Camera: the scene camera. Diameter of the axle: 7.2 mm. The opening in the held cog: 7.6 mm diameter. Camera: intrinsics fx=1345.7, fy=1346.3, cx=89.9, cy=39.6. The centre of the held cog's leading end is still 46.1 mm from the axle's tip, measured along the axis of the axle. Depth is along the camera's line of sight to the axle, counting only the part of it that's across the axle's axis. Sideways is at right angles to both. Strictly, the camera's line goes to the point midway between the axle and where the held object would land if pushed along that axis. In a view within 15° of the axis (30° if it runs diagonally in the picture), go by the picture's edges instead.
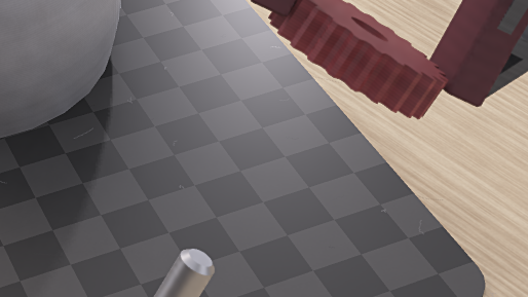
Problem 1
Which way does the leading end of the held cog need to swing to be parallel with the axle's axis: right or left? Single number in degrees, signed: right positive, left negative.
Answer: 2
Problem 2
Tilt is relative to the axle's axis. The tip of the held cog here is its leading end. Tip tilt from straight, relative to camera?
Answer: 7° toward the camera.
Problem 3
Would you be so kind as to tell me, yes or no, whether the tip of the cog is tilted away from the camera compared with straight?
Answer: No
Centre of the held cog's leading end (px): [345, 65]
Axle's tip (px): [200, 257]
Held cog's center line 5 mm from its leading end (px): [361, 42]
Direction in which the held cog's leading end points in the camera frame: [-0.51, 0.82, 0.25]
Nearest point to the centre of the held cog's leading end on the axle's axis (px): [325, 56]
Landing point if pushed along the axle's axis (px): [219, 265]
